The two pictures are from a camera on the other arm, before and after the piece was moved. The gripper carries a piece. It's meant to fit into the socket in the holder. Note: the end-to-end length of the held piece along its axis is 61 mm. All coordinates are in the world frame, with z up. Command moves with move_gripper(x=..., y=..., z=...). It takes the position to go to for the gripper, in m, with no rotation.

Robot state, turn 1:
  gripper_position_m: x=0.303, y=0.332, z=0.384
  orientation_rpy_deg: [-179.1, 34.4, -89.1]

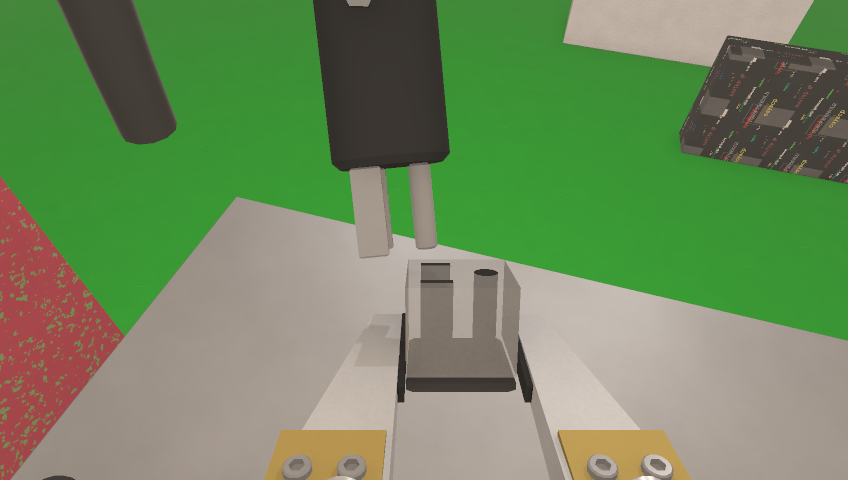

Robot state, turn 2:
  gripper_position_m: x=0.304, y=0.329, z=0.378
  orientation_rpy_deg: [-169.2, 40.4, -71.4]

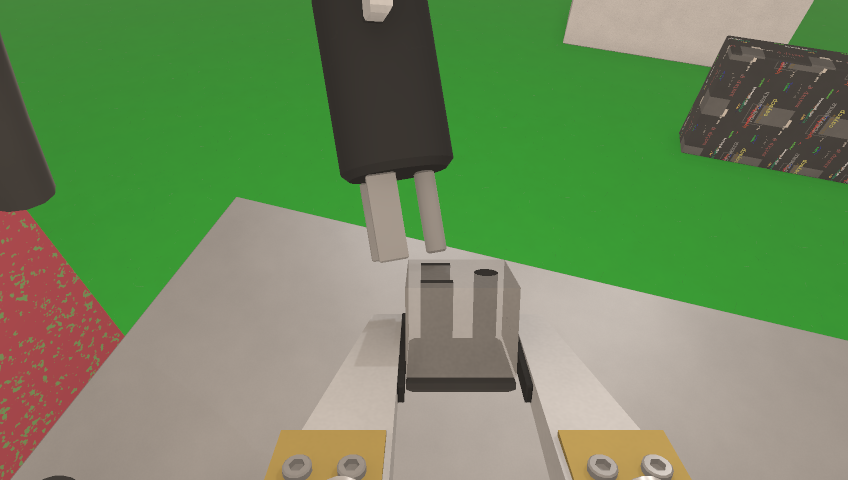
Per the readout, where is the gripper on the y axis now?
0.329 m

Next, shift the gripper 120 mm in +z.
move_gripper(x=0.304, y=0.329, z=0.498)

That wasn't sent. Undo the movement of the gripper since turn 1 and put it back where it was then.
move_gripper(x=0.303, y=0.332, z=0.384)
